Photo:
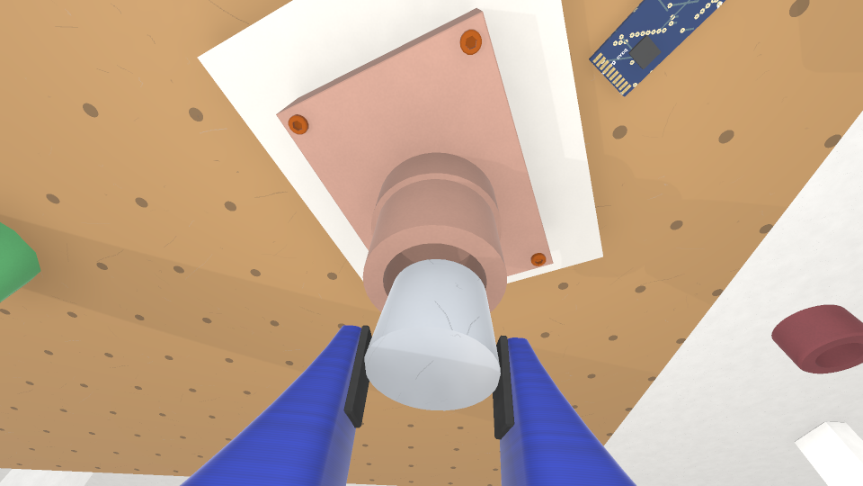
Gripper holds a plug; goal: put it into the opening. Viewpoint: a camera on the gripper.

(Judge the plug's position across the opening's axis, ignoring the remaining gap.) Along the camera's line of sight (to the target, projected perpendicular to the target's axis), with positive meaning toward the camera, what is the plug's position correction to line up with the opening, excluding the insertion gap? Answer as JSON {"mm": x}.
{"mm": 2}
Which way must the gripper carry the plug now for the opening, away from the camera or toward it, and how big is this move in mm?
Toward the camera, 2 mm.
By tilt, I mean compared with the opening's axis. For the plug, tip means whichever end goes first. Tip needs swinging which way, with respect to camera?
Toward the camera.
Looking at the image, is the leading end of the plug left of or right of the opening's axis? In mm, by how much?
Right, 1 mm
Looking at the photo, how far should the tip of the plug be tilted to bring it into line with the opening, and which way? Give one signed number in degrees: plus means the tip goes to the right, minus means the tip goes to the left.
-3°
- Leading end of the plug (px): [438, 296]
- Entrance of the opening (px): [434, 284]
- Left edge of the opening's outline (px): [383, 283]
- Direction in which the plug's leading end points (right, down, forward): [0.08, -0.57, 0.82]
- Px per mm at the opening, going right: 3.5
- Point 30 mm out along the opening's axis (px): [431, 382]
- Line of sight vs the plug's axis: 44°
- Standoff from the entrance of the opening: 3 mm
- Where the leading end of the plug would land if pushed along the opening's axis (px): [438, 289]
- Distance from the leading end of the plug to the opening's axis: 2 mm
